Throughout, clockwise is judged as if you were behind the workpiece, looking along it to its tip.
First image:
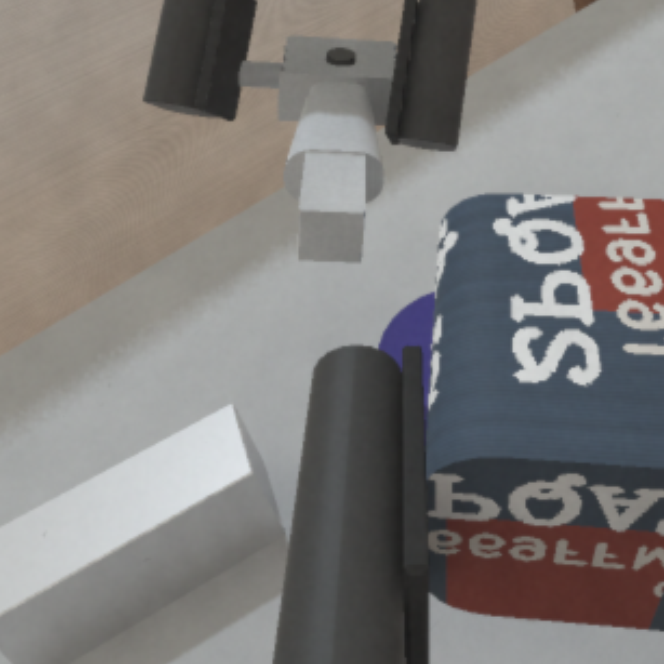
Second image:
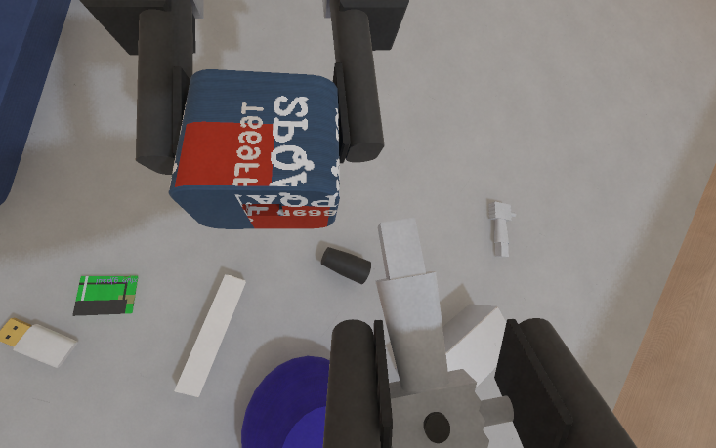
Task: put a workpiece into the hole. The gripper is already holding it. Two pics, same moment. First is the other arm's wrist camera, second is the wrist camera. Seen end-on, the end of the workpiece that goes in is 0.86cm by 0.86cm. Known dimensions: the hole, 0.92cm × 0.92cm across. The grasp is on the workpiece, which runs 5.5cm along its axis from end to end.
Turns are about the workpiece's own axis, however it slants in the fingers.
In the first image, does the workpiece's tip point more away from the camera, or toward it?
Toward
